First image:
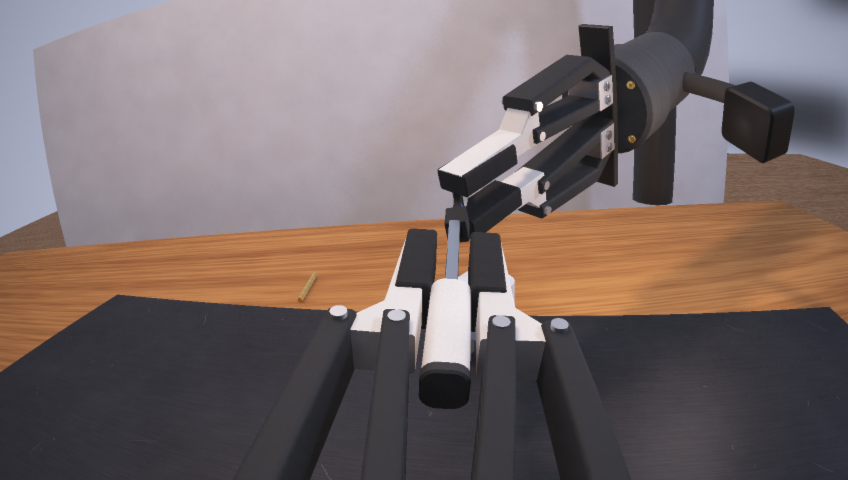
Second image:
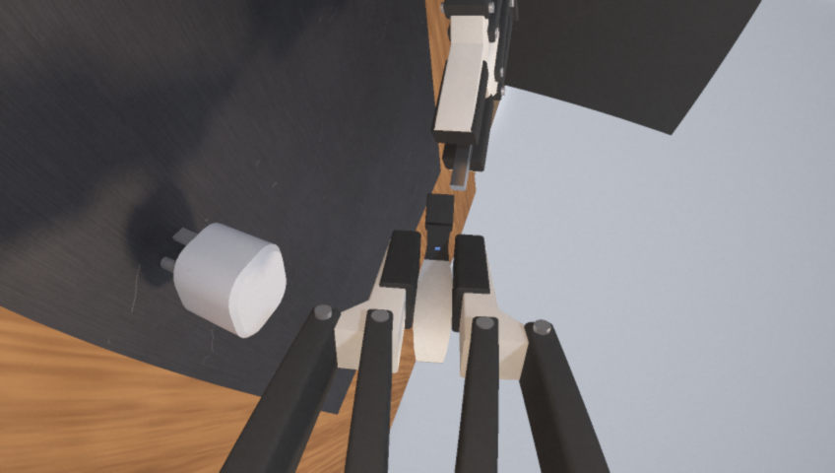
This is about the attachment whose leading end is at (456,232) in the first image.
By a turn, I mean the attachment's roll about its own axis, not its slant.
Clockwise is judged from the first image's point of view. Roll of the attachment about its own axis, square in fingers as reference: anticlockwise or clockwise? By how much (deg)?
0°

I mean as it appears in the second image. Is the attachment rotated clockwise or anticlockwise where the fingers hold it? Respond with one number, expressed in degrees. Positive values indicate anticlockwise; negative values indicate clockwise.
0
